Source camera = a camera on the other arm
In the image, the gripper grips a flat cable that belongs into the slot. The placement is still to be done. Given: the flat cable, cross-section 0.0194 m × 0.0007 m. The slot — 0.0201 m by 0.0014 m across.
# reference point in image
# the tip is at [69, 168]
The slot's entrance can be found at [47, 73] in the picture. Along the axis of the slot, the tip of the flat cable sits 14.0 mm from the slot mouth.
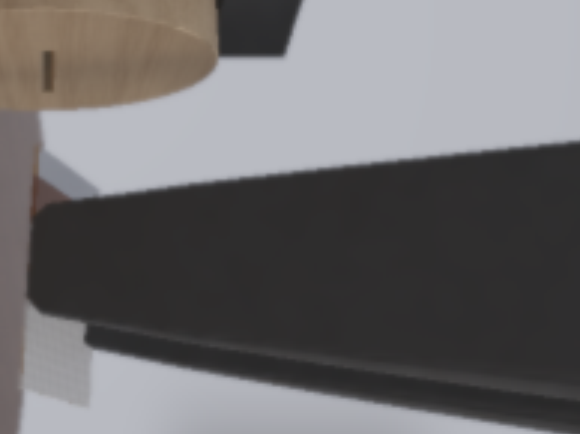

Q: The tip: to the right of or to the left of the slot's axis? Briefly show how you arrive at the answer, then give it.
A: Tip at [69, 168], slot at [47, 73]
Gap along the axis ≈ 14.0 mm
Pushed straight in, it lands at [68, 69]
Its miss has a component of 20.8 px right
Scale that way ≈ 7.09 px/mm
Offset = 20.8 / 7.09 = 2.9 mm
Answer: Right
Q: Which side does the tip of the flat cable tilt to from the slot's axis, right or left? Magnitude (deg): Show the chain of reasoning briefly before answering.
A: Tip at [69, 168]
20 mm back along its center line: [60, 320]
If it were straight, that would be at [70, 322]
The difference has a component of 9.7 px left
At about 7.8 px/mm, that's 9.7 / 7.8 = 1.2 mm
Its back end leans asin(1.2 / 20) = 3° that way, so its tip points right
Answer: Right, 3°
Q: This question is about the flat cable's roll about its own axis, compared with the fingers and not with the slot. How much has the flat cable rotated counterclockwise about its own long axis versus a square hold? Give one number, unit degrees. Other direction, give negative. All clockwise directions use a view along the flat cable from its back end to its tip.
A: 20
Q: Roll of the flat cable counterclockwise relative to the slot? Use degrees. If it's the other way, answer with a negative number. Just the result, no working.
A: 26
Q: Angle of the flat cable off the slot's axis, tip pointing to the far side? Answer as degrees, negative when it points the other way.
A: 7
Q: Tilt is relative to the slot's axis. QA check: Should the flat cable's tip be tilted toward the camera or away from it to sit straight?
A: The tip should be tilted 7° toward the camera.
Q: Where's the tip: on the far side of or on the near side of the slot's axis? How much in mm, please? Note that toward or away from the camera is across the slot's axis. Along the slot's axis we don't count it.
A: Near side, 1.7 mm
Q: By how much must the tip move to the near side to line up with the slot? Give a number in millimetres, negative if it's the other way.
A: -1.7
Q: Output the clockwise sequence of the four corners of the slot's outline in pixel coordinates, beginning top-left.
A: [42, 51], [53, 51], [52, 92], [42, 92]
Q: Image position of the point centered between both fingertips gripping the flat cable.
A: [38, 275]
